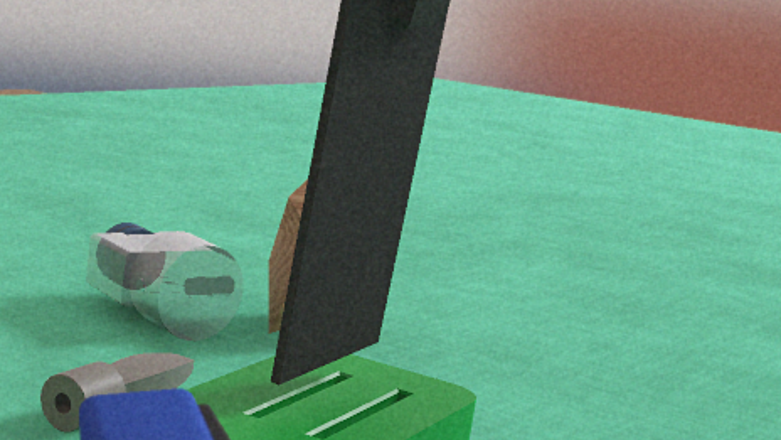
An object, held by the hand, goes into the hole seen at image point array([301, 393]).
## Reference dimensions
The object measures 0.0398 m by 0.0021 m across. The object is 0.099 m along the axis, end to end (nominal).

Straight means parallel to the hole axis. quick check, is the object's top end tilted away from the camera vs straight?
no

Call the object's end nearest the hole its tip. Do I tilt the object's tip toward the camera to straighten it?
Yes.

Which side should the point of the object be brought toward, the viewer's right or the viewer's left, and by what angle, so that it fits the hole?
The viewer's right, 3°

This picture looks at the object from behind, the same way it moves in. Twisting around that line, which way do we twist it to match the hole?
Counterclockwise.

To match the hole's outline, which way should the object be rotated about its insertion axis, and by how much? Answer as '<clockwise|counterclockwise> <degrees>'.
counterclockwise 3

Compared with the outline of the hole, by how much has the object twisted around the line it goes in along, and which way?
Clockwise, 3°.

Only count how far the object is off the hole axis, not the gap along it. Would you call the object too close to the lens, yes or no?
No

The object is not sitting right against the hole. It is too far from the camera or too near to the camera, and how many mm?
Too far from the camera, by 4.5 mm.

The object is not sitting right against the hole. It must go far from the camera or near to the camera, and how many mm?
Near to the camera, by 4.5 mm.

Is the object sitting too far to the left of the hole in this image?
No

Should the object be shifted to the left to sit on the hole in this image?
Yes
